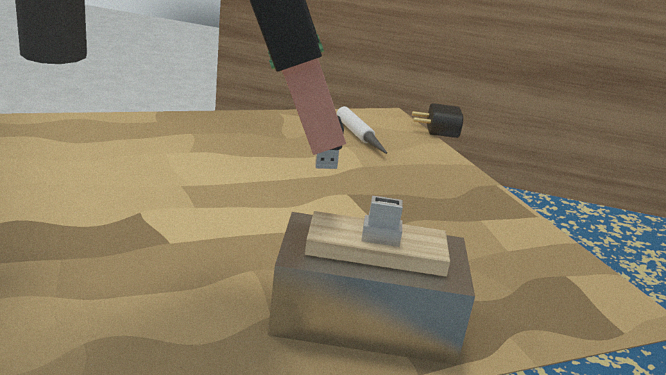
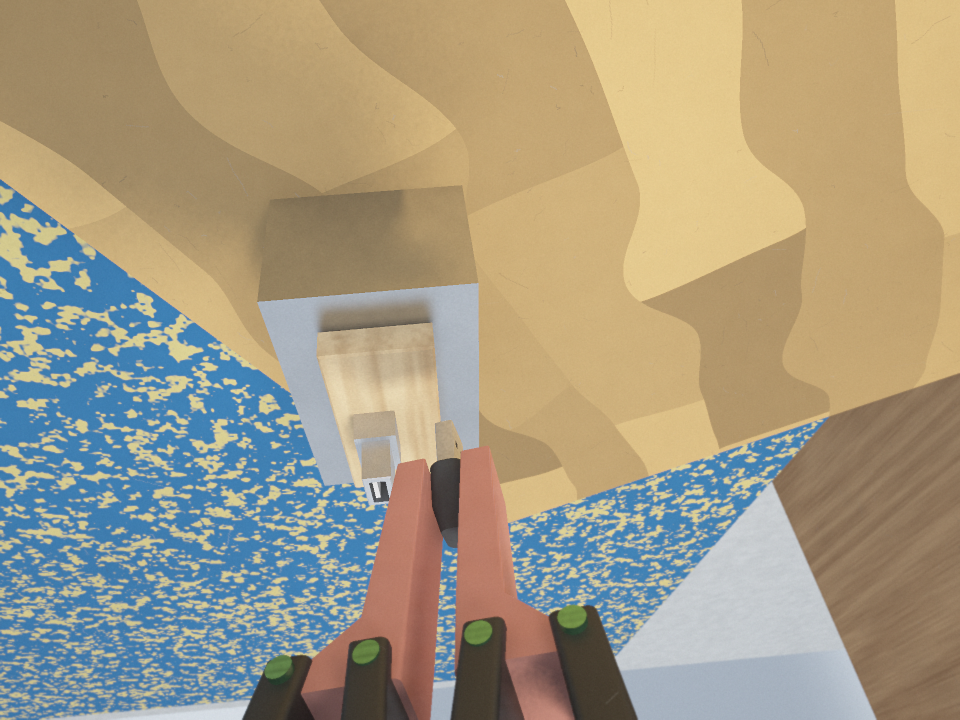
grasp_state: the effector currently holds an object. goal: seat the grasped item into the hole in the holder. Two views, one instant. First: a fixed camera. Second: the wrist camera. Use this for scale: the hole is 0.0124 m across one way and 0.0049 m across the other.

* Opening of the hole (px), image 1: (387, 201)
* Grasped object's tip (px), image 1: (326, 167)
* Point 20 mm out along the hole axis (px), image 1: (393, 165)
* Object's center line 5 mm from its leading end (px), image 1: (326, 158)
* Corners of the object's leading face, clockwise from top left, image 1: (314, 165), (336, 165), (337, 169), (315, 168)
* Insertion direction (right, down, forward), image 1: [-0.12, 0.89, 0.43]
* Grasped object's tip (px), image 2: (448, 433)
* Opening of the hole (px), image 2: (379, 492)
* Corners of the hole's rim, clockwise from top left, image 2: (368, 482), (385, 481), (390, 501), (373, 502)
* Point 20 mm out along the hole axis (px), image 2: (381, 556)
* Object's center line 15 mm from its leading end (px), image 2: (452, 484)
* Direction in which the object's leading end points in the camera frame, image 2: [-0.09, -0.75, 0.65]
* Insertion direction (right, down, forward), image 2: [-0.11, -0.77, 0.63]
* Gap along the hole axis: 4.1 mm
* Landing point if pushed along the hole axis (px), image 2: (447, 420)
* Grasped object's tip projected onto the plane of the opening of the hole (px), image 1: (325, 174)
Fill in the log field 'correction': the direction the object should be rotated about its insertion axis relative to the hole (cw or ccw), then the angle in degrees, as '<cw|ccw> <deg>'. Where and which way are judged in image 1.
cw 12
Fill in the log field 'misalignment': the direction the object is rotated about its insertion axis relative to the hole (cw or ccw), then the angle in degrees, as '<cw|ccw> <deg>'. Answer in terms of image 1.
ccw 12
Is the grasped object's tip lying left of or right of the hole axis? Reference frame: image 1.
Left
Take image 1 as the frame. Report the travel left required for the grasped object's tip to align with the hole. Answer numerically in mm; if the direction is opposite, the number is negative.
-34.7
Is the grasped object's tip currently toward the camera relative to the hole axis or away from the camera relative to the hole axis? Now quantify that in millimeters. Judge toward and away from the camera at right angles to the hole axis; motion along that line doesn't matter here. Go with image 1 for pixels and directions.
21.3 mm away
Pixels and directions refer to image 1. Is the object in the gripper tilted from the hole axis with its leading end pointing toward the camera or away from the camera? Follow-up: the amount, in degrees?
1 degree away
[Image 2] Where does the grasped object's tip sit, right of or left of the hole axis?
Right
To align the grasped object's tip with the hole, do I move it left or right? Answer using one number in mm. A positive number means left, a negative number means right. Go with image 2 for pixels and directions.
20.0
